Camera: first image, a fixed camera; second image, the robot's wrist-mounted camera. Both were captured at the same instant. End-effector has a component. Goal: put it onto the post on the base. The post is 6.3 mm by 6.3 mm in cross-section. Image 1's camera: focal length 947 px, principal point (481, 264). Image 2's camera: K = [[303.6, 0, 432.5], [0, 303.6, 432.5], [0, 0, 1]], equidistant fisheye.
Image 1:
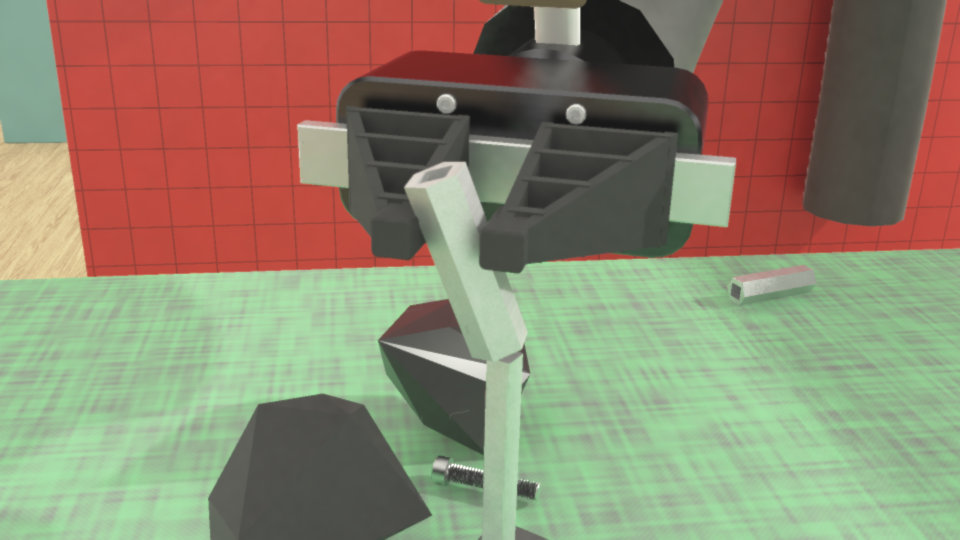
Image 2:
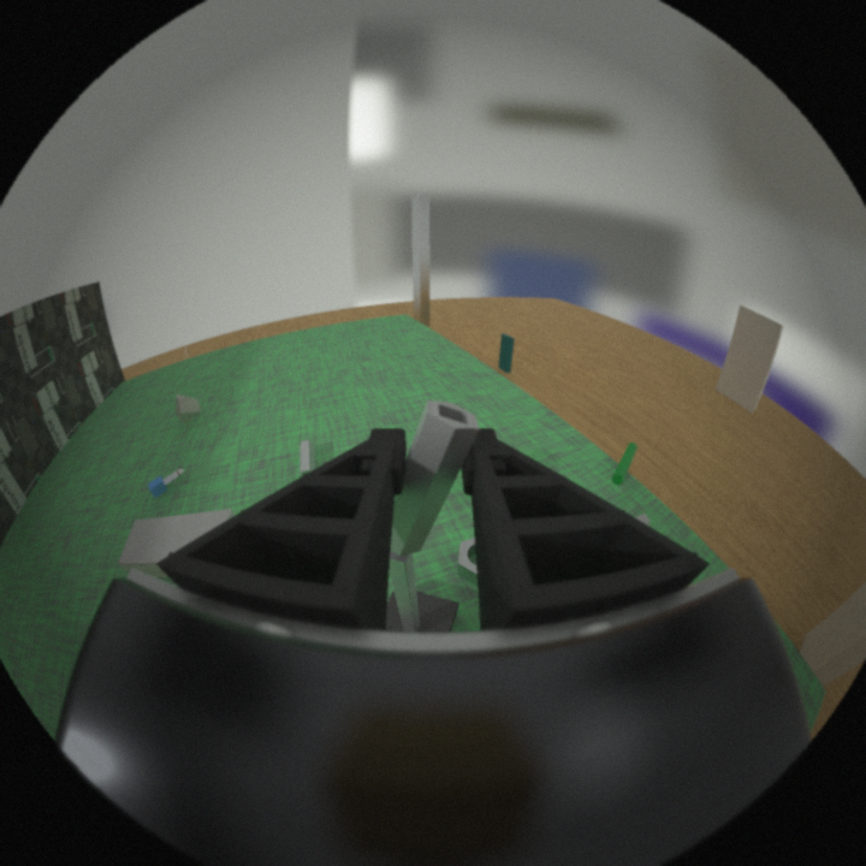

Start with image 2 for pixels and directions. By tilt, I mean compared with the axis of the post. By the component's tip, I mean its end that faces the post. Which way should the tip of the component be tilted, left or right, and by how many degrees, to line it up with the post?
Right, 20 degrees
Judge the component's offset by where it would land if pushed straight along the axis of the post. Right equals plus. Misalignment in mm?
1.0 mm
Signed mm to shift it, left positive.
1.0 mm
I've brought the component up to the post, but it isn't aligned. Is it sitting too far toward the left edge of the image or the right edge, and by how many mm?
The right edge, 1.0 mm
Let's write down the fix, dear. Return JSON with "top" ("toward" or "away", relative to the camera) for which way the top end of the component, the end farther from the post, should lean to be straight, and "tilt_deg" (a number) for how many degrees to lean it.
{"top": "toward", "tilt_deg": 3}
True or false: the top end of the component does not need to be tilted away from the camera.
True
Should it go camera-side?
Yes.
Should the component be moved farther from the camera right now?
No
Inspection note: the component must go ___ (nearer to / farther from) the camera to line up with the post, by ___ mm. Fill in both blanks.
Nearer to, 2.3 mm
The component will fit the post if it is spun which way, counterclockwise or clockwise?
clockwise
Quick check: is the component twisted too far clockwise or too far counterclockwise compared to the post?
counterclockwise
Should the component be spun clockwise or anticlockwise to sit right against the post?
clockwise
